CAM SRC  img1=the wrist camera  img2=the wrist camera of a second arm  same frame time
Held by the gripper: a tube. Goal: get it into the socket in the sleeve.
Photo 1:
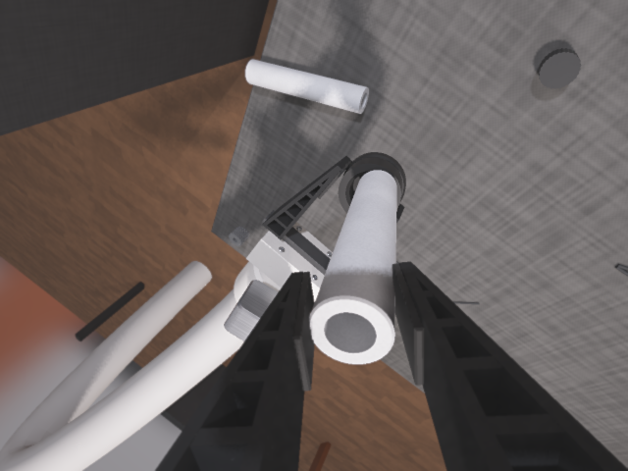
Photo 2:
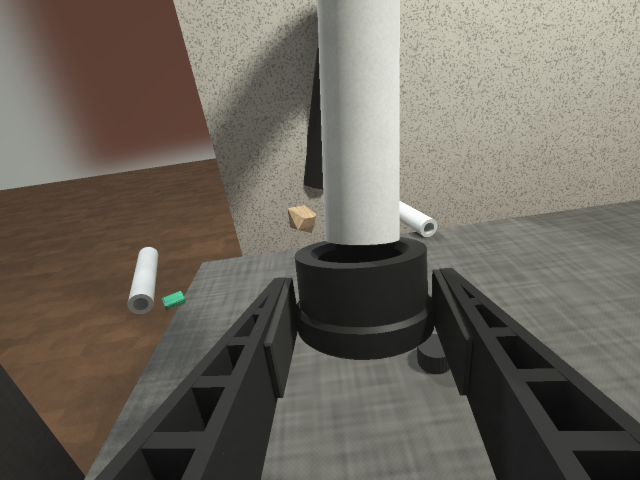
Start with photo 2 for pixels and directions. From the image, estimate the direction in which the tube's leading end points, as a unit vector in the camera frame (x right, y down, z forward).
[0.03, 0.99, 0.15]
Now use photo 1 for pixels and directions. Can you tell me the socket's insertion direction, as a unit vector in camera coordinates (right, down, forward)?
[0.30, -0.44, 0.85]
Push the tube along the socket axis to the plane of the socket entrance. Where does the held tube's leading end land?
(377,188)
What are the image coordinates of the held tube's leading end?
(377,189)
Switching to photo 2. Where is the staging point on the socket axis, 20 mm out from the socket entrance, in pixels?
(354,180)
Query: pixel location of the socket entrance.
(358,249)
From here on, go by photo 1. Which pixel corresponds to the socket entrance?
(368,194)
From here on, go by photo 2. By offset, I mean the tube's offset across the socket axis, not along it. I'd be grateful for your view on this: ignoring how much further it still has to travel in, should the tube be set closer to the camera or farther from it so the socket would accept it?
closer
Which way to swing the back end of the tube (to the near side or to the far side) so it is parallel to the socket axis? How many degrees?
3.4 degrees to the near side
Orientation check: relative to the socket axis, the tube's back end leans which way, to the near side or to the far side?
Far side
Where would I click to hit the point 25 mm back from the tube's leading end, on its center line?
(360,156)
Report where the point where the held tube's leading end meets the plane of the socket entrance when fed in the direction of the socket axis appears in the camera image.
(362,244)
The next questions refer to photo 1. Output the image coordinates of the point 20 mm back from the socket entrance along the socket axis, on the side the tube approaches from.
(363,206)
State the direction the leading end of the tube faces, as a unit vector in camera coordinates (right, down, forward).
[0.23, -0.43, 0.87]
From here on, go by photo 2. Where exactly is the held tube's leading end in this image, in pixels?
(361,238)
